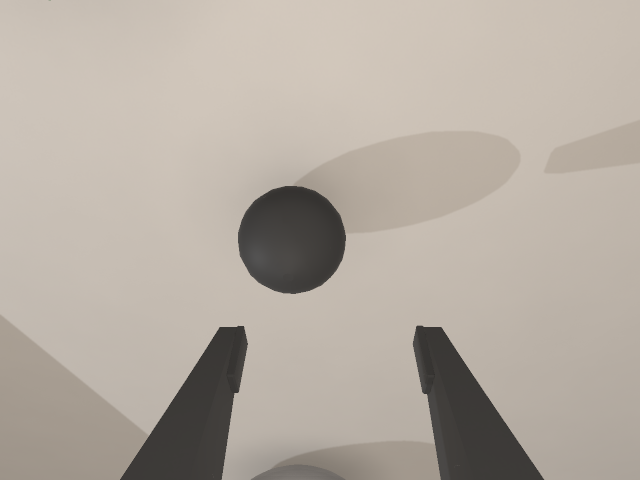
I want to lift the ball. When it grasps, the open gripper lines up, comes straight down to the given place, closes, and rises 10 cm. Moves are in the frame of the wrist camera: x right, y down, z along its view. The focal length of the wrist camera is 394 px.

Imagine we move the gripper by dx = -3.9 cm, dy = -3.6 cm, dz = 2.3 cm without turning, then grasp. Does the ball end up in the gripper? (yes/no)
no
